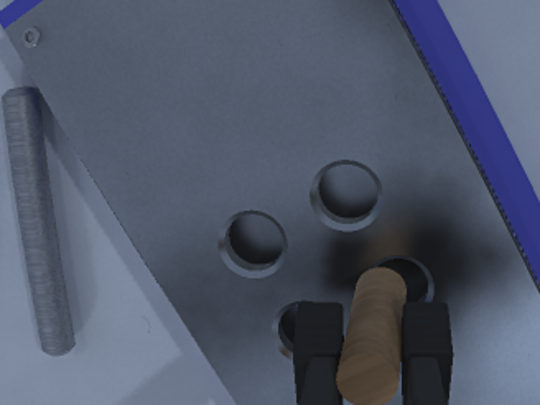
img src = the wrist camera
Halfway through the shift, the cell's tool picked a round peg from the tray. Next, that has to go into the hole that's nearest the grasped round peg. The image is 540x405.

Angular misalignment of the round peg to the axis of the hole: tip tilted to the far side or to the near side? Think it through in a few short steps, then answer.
Tip at (381, 290)
30 mm back along its center line: (371, 354)
If it were straight, that would be at (371, 347)
The difference has a component of 7.4 px to the far side
At about 4.79 px/mm, that's 7.4 / 4.79 = 1.5 mm
Its rear end leans asin(1.5 / 30) = 3° that way, so its tip points to the near side
Answer: Near side
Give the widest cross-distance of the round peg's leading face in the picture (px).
51 px
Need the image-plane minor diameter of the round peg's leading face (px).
46 px
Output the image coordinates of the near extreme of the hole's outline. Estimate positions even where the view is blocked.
(402, 260)
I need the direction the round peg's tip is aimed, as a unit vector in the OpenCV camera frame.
[0.08, -0.45, 0.89]
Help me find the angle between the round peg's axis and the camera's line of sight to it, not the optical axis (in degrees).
24°
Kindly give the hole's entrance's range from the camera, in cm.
19.1 cm
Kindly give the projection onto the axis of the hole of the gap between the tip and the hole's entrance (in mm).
2.0 mm
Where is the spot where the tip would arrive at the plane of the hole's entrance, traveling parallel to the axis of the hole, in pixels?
(381, 287)
